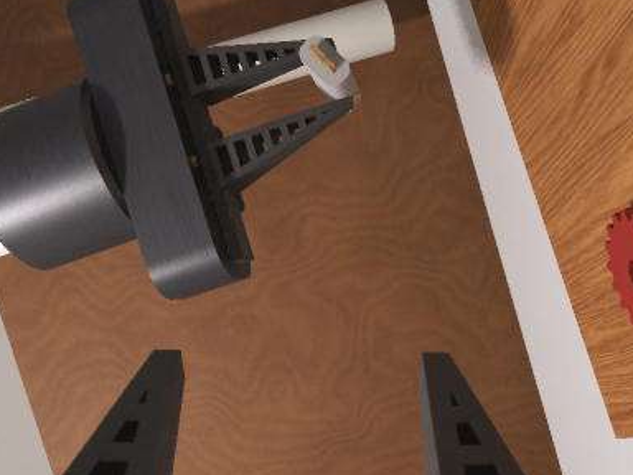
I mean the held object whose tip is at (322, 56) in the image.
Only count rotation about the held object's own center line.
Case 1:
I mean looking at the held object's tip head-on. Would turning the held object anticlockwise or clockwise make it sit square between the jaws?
clockwise
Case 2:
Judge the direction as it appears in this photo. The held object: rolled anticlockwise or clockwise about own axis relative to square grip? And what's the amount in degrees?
29 degrees anticlockwise
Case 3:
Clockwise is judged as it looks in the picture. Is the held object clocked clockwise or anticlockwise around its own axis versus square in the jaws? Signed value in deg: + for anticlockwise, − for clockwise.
29
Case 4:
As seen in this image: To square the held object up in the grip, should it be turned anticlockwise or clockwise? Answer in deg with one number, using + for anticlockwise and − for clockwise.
-29
